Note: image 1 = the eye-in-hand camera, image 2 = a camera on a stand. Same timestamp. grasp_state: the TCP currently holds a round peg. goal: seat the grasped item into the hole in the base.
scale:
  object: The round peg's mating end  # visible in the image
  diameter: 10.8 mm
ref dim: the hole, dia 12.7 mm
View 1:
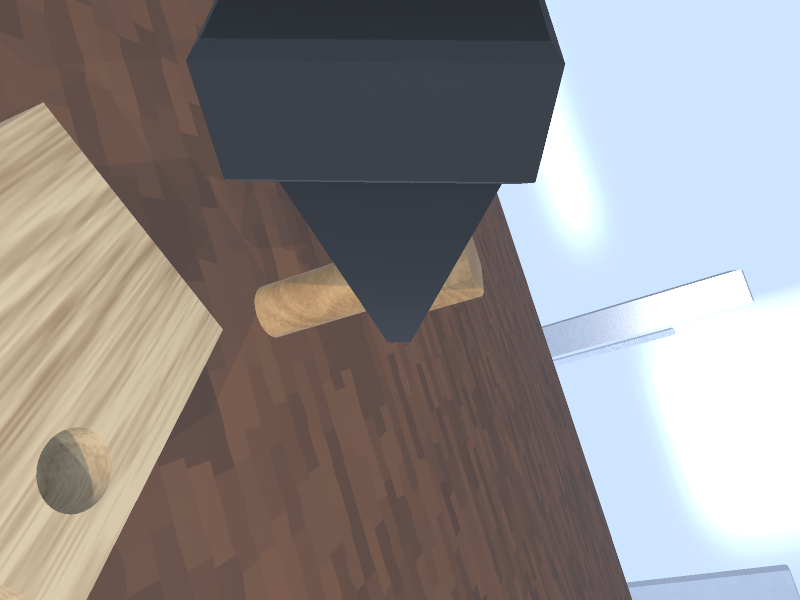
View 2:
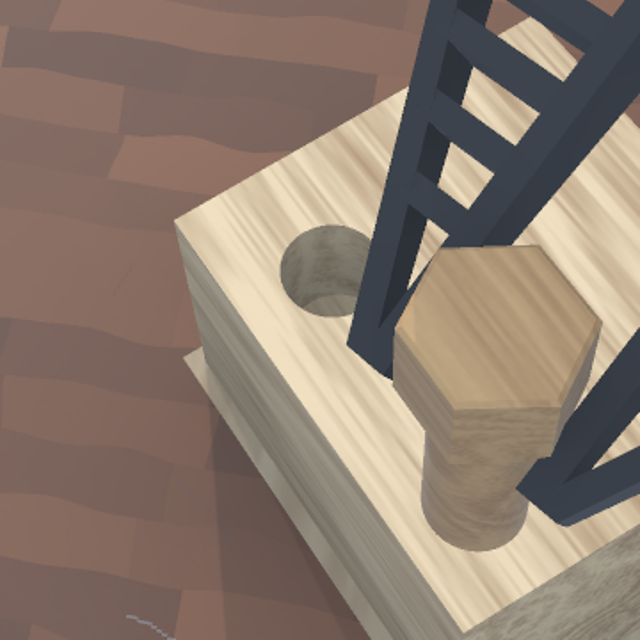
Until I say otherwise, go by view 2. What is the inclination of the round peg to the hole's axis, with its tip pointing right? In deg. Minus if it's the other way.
-2

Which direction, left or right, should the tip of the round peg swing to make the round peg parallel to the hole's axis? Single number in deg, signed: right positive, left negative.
+2

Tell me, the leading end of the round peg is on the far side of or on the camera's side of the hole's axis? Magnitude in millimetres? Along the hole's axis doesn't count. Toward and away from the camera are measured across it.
Camera's side, 36.4 mm

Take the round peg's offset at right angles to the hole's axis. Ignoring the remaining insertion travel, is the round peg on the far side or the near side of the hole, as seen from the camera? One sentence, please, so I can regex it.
It is on the near side.

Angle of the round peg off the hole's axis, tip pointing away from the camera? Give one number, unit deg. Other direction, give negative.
+1

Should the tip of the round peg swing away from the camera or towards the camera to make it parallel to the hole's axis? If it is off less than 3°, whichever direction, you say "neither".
neither

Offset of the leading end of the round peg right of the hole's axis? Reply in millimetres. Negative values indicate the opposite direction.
+14.3

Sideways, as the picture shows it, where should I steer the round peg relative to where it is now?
Further left
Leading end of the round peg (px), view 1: (270, 311)
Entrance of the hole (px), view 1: (76, 469)
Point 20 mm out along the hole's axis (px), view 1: (181, 450)
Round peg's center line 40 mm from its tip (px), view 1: (457, 253)
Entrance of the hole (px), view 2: (332, 270)
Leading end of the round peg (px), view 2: (473, 500)
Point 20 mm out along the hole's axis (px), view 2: (323, 188)
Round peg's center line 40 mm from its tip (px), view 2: (496, 335)
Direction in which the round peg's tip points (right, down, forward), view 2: [0.15, 0.56, 0.81]
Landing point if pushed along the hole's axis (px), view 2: (472, 562)
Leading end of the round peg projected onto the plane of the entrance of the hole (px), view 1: (199, 330)

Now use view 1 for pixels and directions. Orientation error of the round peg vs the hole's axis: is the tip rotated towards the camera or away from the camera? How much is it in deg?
Towards, 1°

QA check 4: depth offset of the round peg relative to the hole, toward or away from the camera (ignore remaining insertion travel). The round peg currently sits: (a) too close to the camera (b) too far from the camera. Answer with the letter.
b

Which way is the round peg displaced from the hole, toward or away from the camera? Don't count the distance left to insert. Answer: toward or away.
away
